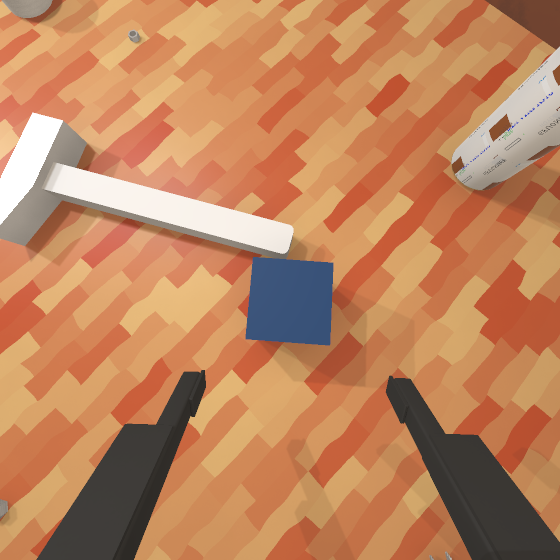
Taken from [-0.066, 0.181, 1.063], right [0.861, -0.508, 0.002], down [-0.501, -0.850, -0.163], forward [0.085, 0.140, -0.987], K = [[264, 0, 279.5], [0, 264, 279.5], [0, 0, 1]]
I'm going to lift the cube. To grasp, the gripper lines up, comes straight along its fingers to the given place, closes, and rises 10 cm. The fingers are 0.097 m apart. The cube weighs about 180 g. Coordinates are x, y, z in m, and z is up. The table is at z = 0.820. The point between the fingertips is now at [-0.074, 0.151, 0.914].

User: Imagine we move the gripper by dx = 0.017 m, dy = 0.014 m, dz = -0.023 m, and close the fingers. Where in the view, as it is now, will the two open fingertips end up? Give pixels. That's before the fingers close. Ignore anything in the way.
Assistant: [228, 336] and [381, 341]

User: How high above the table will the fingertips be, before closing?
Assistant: 0.071 m

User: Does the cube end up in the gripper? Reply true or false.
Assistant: false

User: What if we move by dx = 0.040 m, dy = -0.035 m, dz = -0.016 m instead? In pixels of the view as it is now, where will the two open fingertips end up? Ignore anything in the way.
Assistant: [300, 390] and [465, 395]

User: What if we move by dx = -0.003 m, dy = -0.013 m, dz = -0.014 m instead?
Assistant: [218, 396] and [385, 401]

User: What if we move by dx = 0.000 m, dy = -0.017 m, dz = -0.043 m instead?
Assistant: [234, 387] and [375, 391]

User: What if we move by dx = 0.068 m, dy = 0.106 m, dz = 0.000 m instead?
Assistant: [222, 162] and [381, 167]

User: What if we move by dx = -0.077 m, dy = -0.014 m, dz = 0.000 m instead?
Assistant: [84, 484] and [276, 490]

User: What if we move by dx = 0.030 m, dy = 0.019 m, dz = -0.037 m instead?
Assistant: [245, 319] and [385, 324]

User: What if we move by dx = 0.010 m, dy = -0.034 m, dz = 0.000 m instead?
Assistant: [254, 427] and [440, 433]
